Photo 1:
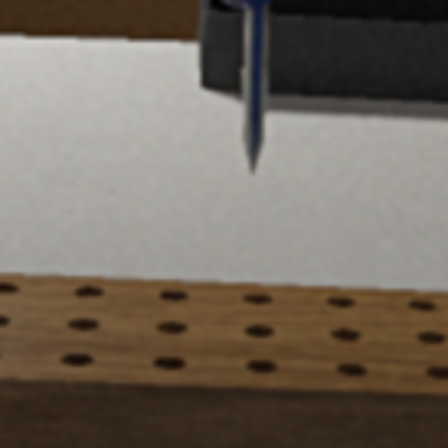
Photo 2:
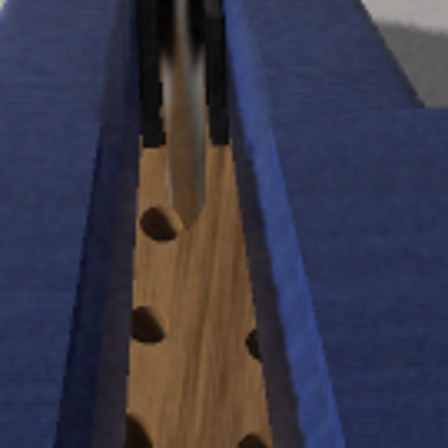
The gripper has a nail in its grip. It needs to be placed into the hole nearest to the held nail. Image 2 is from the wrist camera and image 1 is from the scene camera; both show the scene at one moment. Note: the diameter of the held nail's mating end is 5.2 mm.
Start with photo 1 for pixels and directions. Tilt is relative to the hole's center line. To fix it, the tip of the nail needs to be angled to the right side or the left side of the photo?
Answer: It needs to be angled to the left side.
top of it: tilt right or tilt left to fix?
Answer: right
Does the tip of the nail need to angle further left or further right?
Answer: Further left
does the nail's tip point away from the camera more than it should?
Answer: no
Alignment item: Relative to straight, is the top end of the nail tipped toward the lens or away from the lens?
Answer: The top end is tipped 10.7° away from the lens.
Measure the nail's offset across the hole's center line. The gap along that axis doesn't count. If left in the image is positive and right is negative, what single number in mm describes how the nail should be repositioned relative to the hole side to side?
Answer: -4 mm
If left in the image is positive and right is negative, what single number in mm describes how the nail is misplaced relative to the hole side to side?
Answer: +4 mm
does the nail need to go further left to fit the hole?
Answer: no
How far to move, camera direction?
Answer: 1 mm away from the camera.
